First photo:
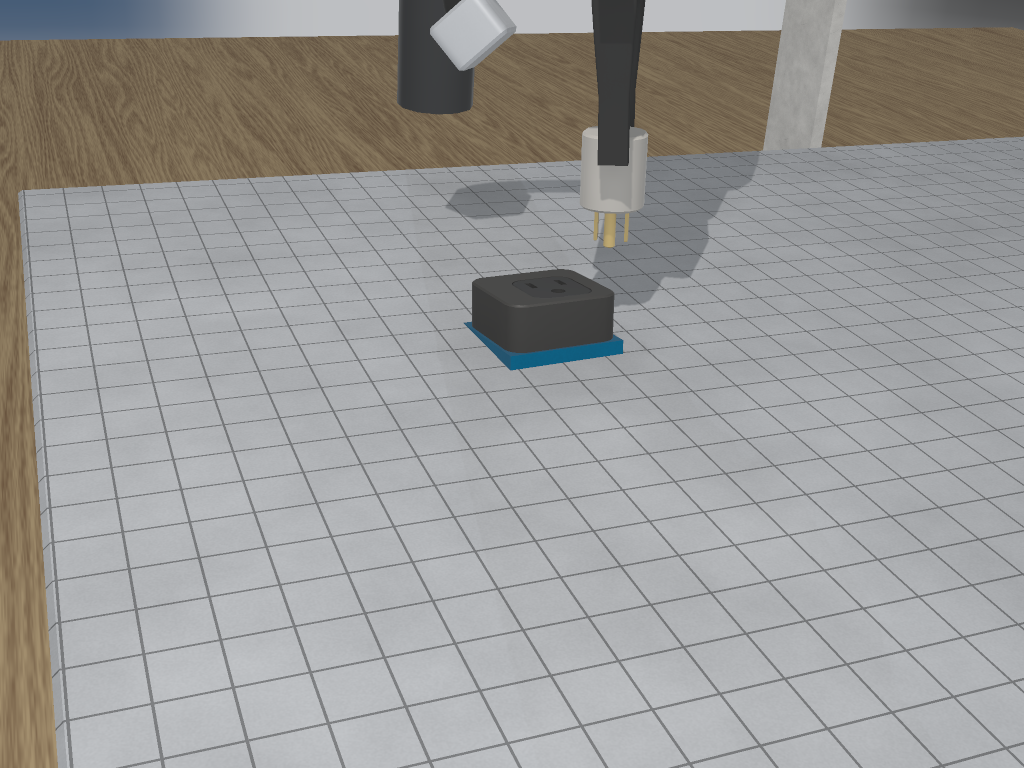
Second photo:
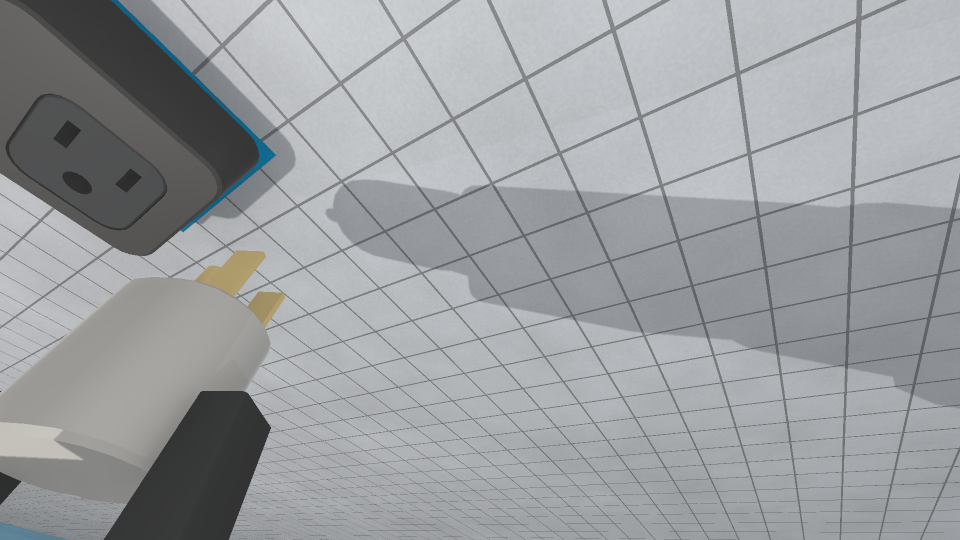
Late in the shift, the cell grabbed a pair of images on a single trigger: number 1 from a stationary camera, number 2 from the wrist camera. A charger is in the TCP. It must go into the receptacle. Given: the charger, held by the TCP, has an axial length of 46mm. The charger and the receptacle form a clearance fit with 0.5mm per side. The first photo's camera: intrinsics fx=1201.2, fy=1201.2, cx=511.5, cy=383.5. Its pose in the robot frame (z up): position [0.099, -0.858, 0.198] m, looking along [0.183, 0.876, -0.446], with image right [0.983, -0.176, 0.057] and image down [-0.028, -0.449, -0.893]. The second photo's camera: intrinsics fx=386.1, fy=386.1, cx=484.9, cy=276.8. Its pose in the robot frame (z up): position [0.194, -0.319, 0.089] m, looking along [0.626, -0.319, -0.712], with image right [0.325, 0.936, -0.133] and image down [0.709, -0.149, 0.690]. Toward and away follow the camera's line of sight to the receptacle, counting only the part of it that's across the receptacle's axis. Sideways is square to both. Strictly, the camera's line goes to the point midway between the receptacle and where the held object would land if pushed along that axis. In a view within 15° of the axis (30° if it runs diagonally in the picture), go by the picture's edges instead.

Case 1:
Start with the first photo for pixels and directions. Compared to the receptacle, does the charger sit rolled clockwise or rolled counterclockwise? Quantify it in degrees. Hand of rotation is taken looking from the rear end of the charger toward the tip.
clockwise, 33 deg
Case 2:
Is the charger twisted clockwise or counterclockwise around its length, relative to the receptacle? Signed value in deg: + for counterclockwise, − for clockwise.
-33
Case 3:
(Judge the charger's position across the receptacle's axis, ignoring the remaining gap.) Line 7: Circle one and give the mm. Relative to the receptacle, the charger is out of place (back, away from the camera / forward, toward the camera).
Back, away from the camera, 30.9 mm
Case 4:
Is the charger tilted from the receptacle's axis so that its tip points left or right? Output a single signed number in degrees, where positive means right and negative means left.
-1
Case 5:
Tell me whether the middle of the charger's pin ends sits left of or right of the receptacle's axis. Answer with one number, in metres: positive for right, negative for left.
0.0231
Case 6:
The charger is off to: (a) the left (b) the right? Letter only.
b
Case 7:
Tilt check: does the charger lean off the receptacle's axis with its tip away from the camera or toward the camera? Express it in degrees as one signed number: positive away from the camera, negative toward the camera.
2
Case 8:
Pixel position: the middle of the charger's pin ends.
[609, 242]
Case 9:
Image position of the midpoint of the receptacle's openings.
[551, 287]
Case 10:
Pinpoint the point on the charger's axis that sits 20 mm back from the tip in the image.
[612, 195]
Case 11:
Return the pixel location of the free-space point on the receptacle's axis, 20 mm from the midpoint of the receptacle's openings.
[552, 237]
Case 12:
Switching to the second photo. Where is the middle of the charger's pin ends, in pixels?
[242, 272]
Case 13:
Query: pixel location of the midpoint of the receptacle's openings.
[88, 170]
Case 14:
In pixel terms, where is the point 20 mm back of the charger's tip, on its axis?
[187, 337]
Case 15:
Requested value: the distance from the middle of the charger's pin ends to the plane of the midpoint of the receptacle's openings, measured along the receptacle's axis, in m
0.0110 m
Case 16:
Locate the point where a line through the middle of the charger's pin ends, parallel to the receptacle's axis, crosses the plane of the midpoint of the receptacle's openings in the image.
[263, 245]
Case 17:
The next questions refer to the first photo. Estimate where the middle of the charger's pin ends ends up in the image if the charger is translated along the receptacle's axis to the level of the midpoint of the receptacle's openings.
[609, 268]
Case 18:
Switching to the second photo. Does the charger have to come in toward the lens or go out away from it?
out
